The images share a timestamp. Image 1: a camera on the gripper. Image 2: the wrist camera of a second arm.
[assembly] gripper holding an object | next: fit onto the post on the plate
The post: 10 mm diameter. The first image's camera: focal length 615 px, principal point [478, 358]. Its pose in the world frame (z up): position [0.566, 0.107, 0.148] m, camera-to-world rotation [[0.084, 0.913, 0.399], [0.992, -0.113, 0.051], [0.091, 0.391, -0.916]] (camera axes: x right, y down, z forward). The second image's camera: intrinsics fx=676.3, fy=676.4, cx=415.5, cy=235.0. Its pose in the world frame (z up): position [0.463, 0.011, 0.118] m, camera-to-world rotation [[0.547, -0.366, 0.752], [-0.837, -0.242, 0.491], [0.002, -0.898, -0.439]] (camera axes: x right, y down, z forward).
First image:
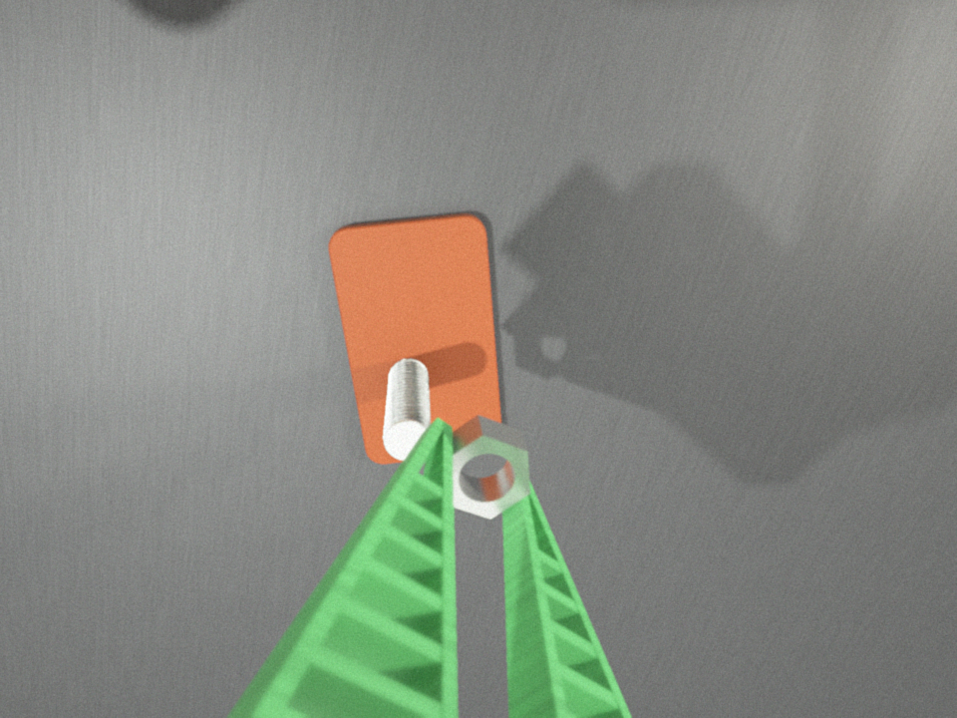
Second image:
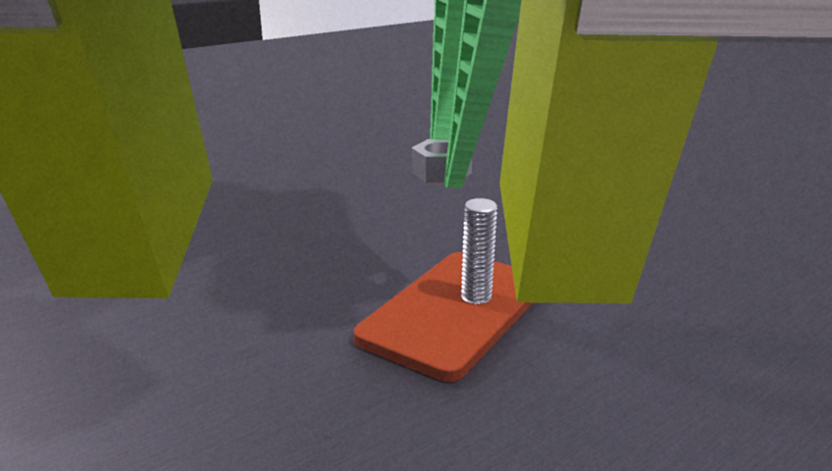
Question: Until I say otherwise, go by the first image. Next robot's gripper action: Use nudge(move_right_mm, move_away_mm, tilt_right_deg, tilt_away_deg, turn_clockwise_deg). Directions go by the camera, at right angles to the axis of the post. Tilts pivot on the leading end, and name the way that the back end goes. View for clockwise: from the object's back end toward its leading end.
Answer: nudge(-14.9, -0.8, -1, 1, 0)
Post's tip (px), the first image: [407, 441]
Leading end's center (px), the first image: [481, 454]
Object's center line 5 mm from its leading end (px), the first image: [484, 468]
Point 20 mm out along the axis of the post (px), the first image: [405, 499]
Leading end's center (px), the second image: [441, 173]
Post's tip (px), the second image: [481, 204]
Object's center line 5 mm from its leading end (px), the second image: [441, 158]
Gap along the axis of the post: 6 mm
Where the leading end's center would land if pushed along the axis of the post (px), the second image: [441, 192]
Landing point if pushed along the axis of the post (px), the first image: [478, 438]
